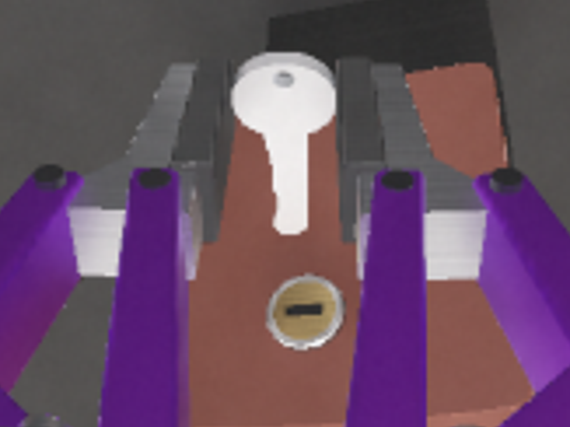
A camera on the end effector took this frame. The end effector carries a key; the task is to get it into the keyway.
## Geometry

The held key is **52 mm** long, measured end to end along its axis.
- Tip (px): (289, 230)
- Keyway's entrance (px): (304, 310)
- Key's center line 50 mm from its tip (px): (283, 65)
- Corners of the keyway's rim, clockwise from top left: (285, 306), (323, 302), (323, 314), (284, 317)
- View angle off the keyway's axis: 28 degrees
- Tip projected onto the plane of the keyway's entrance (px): (303, 252)
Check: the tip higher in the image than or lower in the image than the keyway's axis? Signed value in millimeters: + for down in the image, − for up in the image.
-14.4
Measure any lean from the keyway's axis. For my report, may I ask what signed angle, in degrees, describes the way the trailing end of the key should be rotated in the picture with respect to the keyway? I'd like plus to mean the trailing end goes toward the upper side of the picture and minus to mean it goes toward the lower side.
-7°
